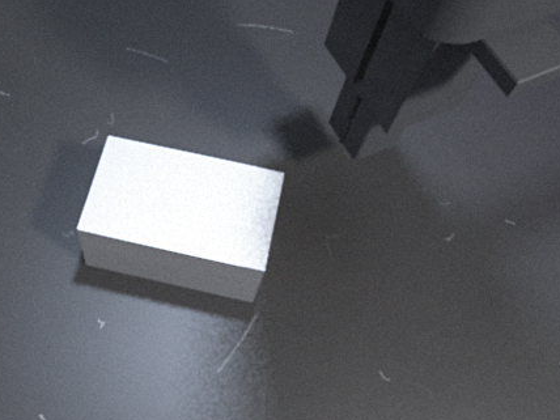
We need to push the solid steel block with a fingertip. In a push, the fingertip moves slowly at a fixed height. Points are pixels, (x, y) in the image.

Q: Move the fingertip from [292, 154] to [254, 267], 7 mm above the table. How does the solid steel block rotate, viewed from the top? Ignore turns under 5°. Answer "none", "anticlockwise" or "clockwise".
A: clockwise
